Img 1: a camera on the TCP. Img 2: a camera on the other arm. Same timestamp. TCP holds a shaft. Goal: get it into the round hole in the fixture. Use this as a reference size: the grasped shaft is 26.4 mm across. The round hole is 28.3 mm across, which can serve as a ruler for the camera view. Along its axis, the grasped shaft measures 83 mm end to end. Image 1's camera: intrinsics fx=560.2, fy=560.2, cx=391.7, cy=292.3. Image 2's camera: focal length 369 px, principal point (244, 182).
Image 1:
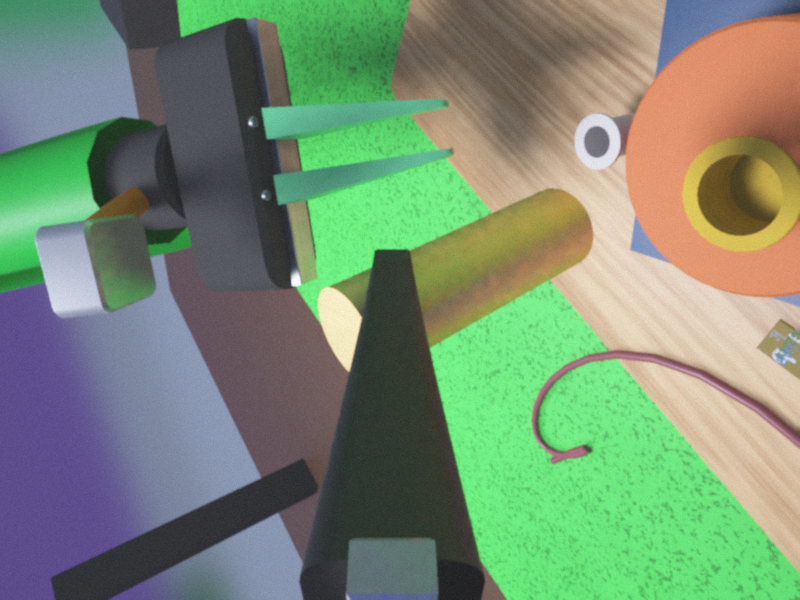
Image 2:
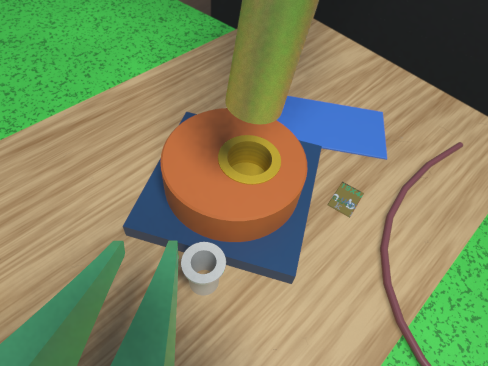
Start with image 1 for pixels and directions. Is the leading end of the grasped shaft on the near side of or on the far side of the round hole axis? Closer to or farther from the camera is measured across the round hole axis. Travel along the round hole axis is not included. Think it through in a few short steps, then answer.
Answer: Image 1: tip at (558, 227), round hole at (737, 196)
Image 2: tip at (254, 104), round hole at (249, 157)
Let g be the gap along the axis, d the offset away from image 1's camera, and s the offset downward in image 1
s ≈ -10.3 mm
In image 1 it looks 48.3 mm out along the axis: 0.49 g + 0.87 d + 0.04 s = 48.3
In image 2 it looks 24.2 mm out along the axis: 0.65 g - 0.7 d + 0.3 s = 24.2
Solving: g = 63.7 mm, d = 20.1 mm
Answer: far side

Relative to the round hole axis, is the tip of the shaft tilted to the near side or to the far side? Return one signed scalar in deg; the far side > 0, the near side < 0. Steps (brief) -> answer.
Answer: If it were straight, the shaft would be seen about 44° from end-on
It's seen about 44° from end-on
Its back end leans 44 - 44 = 0°
Answer: 0

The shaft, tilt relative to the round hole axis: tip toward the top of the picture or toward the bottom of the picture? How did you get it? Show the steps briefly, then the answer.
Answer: Tip at (558, 227)
50 mm back along its center line: (443, 286)
If it were straight, that would be at (434, 269)
The difference has a component of 18.6 px toward the bottom of the picture
At about 3.56 px/mm, that's 18.6 / 3.56 = 5.2 mm
Its back end leans asin(5.2 / 50) = 6° that way, so its tip points toward the top of the picture
Answer: up

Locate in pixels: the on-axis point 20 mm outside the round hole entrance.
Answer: (704, 208)

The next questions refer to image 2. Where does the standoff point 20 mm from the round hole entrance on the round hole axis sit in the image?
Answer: (252, 135)

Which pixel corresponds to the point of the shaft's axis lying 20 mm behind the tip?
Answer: (263, 66)

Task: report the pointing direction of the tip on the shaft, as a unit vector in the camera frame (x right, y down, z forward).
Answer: [-0.18, 0.62, 0.77]

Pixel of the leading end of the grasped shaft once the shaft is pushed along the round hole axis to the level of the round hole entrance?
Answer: (243, 186)

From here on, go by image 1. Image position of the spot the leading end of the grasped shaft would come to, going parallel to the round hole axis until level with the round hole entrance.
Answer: (675, 188)

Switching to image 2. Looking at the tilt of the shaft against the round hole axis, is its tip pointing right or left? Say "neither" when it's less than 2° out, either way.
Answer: left

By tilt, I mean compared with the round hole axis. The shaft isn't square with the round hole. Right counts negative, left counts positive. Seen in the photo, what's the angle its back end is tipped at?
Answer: -5°

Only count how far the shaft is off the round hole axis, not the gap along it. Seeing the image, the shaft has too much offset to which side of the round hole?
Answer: The left

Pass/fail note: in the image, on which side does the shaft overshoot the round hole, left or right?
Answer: Left
